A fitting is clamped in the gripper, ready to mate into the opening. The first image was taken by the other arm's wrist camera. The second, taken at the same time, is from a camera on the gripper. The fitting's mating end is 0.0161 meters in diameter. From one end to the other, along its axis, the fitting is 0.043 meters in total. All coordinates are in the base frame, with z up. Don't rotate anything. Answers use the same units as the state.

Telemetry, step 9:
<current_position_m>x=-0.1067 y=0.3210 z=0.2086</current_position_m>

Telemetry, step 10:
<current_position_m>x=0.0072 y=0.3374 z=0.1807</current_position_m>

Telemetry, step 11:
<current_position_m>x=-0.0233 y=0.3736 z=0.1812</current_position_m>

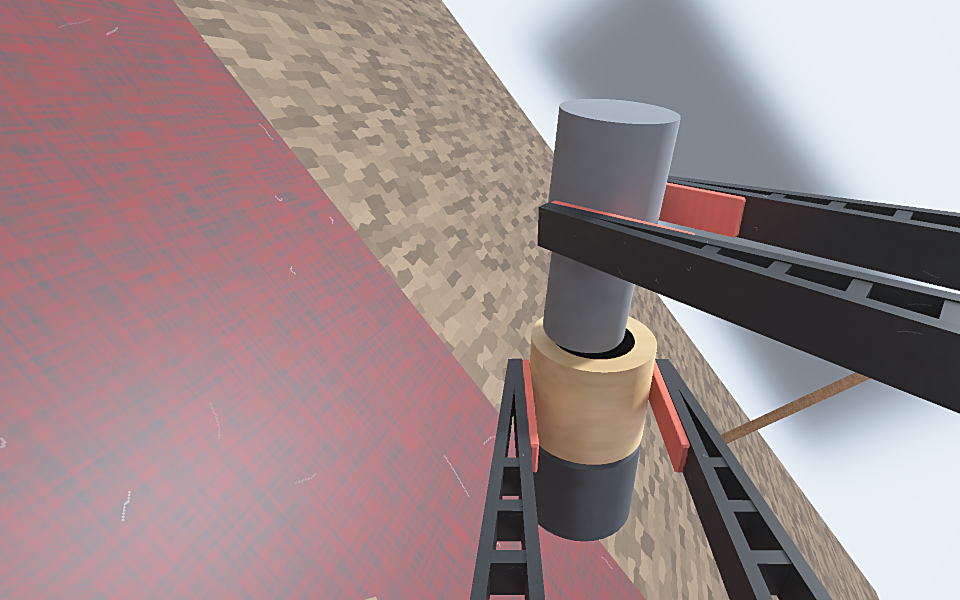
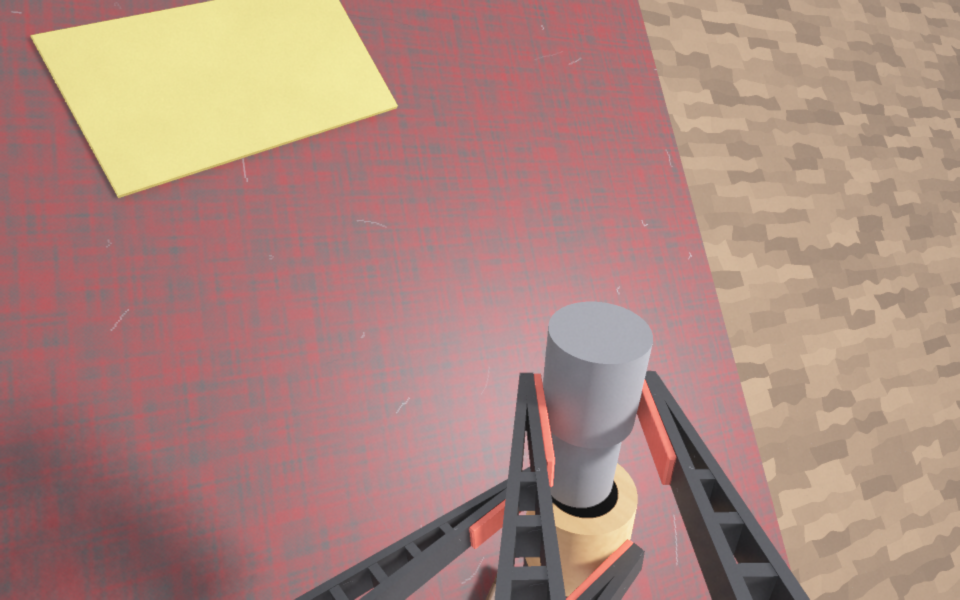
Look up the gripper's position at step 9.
x=-0.1067 y=0.3210 z=0.2086
